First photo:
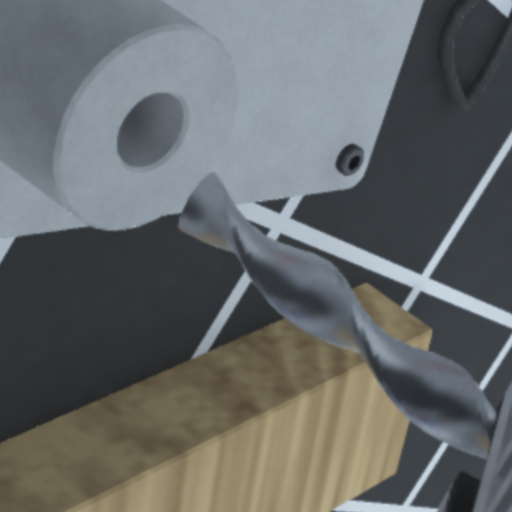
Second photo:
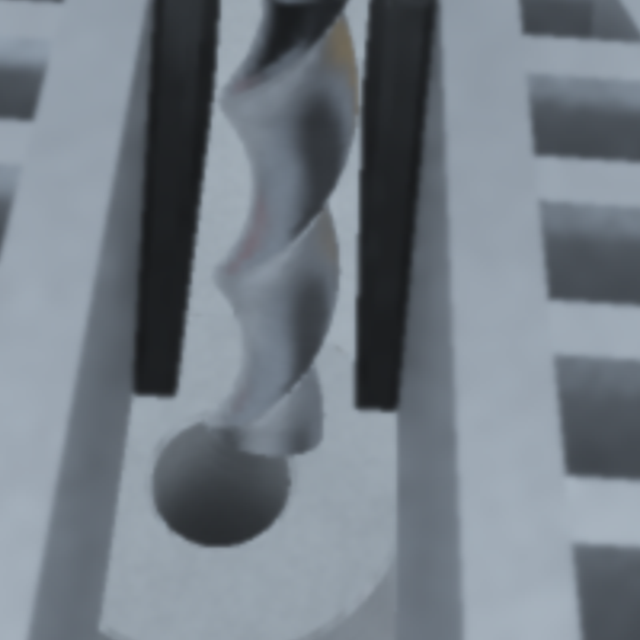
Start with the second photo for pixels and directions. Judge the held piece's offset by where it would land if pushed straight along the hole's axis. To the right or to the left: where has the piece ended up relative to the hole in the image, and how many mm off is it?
To the right, 2.6 mm
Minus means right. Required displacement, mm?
2.6 mm
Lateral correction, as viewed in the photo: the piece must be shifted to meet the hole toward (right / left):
Left
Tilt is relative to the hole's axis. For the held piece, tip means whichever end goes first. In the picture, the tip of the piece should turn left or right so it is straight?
right
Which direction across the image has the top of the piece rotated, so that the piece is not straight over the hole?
Right
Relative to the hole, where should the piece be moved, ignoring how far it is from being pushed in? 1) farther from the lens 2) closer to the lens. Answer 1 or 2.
1
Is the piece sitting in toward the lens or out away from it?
in
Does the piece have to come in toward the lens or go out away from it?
out
